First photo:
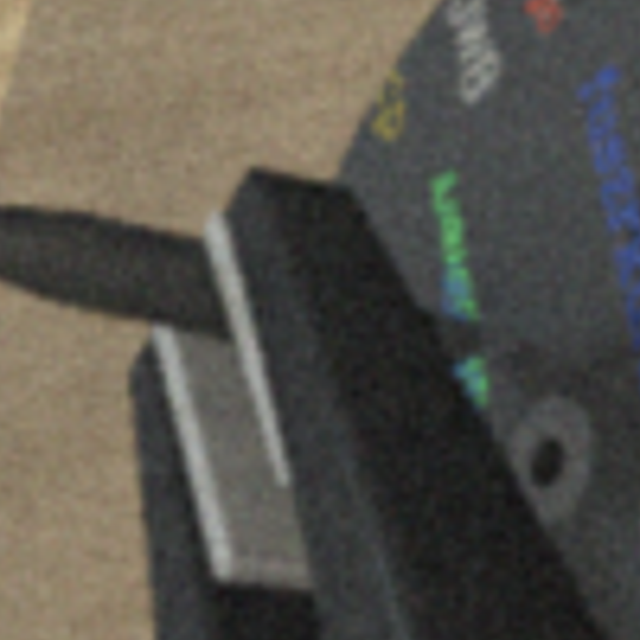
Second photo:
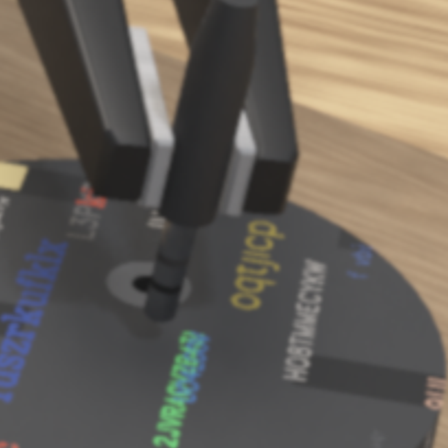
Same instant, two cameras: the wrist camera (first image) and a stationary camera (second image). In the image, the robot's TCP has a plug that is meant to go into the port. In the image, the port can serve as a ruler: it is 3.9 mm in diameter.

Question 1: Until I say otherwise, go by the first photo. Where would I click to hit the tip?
[472, 342]
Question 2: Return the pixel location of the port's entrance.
[547, 463]
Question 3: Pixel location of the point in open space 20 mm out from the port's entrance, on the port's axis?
[318, 412]
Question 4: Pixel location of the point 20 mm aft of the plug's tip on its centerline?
[232, 293]
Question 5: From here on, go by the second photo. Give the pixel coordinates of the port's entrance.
[148, 284]
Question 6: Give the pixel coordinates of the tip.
[158, 316]
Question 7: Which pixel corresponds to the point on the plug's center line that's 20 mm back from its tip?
[196, 162]
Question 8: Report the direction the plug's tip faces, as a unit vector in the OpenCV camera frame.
[-0.25, 0.83, 0.50]
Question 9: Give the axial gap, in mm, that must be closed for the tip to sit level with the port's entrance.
3 mm
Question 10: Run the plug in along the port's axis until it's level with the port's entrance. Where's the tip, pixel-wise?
[155, 340]
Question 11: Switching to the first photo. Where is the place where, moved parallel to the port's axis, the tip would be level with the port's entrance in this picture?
[505, 351]
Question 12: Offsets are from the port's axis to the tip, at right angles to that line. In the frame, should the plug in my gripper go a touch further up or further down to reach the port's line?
down
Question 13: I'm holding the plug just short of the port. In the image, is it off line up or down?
up
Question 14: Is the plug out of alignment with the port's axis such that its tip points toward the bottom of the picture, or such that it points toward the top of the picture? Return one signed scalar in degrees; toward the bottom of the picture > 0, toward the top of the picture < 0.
-2
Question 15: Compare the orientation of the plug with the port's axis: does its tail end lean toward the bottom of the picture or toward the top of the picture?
Down
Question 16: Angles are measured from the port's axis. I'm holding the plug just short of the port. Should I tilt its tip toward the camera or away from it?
Away from the camera.
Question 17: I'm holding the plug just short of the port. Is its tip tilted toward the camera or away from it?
Toward the camera.
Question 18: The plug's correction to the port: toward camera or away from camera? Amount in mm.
Toward camera, 8 mm.
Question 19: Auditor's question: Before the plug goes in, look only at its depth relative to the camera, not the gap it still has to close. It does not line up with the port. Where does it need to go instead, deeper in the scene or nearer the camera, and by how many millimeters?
Nearer the camera, 8 mm
